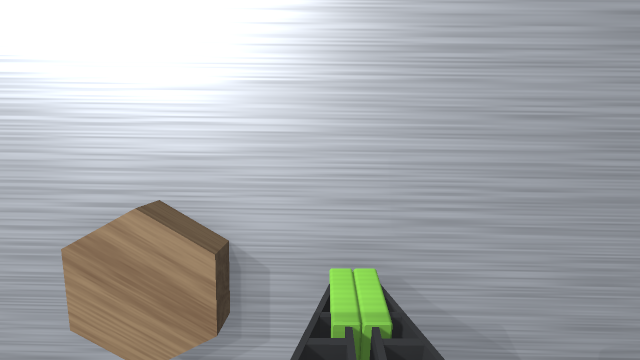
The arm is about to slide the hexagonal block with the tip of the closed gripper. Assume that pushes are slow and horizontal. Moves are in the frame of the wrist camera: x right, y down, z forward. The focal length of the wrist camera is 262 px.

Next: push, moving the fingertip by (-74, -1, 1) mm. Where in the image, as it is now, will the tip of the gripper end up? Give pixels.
(142, 285)

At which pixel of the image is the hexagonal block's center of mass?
(152, 283)

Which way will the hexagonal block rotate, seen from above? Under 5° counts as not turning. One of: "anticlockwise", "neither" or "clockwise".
neither
